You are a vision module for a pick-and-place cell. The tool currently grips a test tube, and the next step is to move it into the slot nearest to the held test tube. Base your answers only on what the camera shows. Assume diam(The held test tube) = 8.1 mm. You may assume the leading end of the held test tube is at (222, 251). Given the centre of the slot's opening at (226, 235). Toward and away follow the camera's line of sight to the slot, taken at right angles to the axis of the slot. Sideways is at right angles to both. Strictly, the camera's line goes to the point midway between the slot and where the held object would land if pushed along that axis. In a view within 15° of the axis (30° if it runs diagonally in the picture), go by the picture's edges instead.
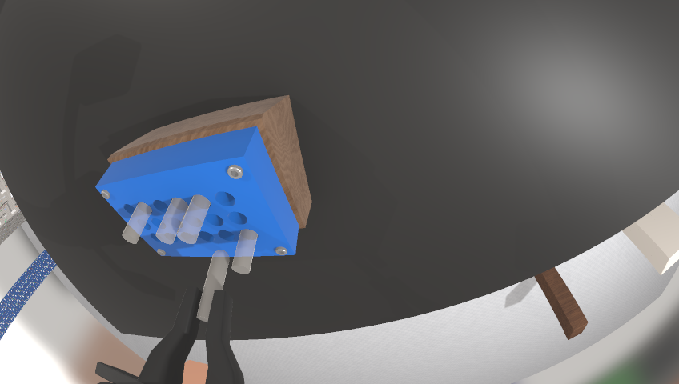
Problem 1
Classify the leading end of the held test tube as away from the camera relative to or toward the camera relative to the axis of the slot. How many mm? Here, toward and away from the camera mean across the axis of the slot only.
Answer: 1 mm toward
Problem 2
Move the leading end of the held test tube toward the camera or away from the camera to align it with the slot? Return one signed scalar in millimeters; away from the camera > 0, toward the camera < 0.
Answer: +1
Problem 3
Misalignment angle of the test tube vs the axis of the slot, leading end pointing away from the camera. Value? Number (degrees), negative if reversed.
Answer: 0.0
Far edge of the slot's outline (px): (225, 239)
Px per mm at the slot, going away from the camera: 1.0
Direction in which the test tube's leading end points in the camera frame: [0.01, -0.73, 0.69]
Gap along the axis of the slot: 9 mm
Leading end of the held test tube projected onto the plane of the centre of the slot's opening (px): (227, 235)
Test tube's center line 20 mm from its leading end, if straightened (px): (212, 291)
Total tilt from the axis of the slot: 0.0°
